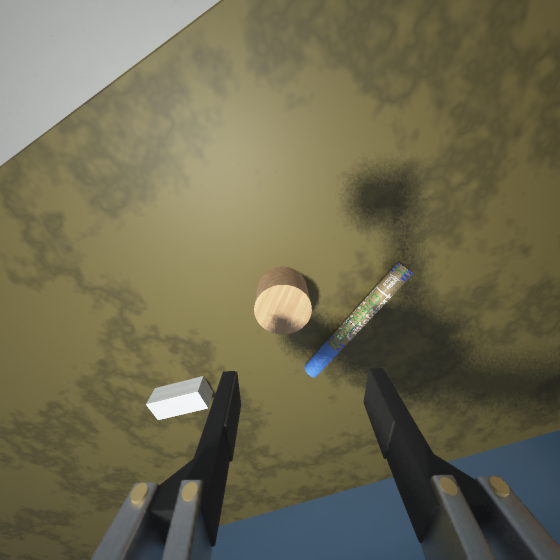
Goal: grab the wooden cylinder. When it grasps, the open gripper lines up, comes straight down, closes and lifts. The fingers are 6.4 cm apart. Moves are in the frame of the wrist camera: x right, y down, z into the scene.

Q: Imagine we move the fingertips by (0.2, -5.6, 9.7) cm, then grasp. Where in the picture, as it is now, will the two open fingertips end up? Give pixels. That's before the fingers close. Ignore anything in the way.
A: (258, 278) and (329, 277)

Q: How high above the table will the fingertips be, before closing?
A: 0.3 cm

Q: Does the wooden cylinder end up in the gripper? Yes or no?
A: No
